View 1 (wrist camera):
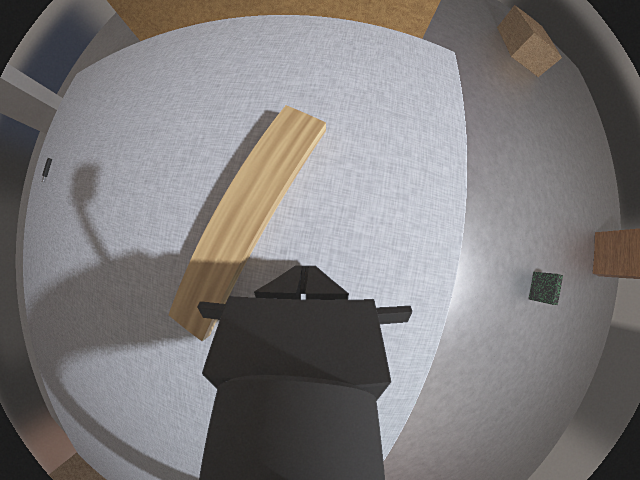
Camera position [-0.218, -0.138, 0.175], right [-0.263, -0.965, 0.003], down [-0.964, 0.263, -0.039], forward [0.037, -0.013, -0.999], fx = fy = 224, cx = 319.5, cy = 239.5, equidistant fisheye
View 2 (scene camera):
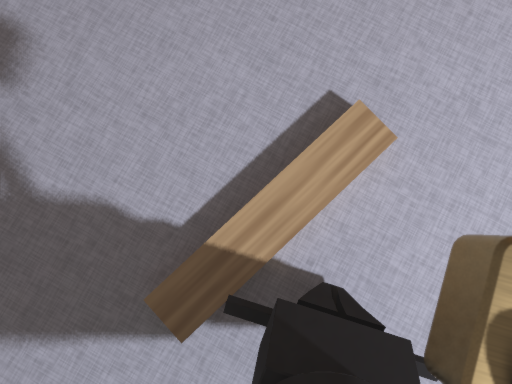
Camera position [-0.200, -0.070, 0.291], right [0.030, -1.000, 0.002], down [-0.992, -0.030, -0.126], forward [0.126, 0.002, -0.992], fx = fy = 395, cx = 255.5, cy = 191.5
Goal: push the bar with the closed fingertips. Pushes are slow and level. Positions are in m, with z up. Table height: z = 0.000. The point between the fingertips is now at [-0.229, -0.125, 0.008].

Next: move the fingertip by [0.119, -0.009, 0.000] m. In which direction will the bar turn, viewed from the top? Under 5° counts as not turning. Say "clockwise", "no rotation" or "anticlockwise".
anticlockwise
